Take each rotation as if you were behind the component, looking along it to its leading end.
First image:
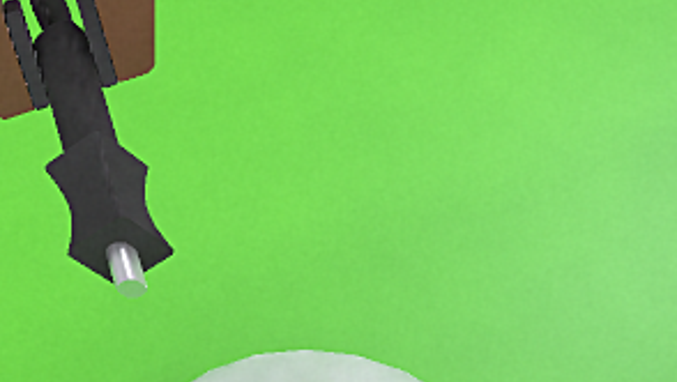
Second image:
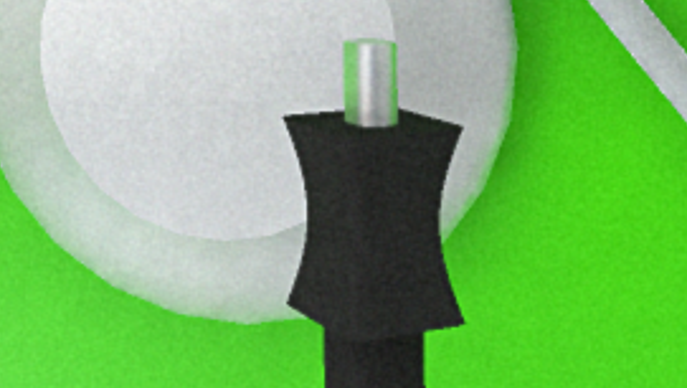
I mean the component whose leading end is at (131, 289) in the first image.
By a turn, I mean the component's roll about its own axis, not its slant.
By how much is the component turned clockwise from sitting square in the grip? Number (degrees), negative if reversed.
+25
